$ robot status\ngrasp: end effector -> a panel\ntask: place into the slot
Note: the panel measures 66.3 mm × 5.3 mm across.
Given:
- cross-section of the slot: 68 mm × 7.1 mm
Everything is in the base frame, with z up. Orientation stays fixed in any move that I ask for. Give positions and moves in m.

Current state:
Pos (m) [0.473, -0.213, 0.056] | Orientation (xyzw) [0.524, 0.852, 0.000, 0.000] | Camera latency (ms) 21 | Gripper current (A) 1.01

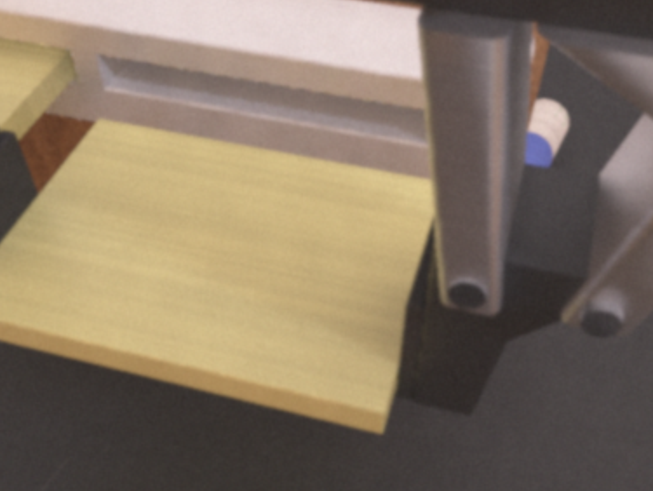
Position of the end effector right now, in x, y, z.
[0.473, -0.213, 0.056]
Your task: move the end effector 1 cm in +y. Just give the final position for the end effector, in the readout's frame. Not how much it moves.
[0.473, -0.203, 0.056]
